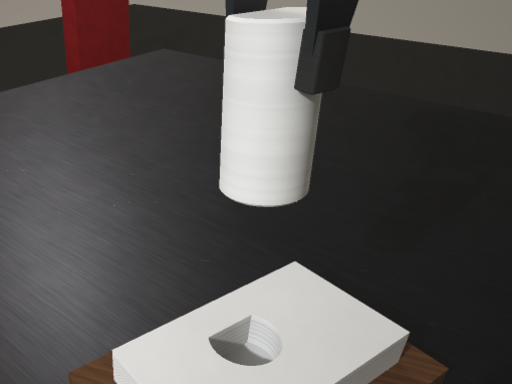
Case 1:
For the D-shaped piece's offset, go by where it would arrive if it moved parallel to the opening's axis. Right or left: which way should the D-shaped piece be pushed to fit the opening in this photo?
It should be pushed to the right.

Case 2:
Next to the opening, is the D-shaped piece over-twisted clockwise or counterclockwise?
clockwise

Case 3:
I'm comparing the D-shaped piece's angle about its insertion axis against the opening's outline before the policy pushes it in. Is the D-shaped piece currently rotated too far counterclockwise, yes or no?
No.

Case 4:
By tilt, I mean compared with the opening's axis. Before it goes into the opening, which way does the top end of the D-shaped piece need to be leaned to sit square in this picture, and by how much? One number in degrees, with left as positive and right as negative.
-2.7°

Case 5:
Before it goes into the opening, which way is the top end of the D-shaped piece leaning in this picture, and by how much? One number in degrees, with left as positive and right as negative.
2.7°

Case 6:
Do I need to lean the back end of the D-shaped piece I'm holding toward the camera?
Yes.

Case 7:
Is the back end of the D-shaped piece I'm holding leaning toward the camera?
No.

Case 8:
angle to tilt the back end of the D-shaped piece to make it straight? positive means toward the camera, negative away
+2.4°
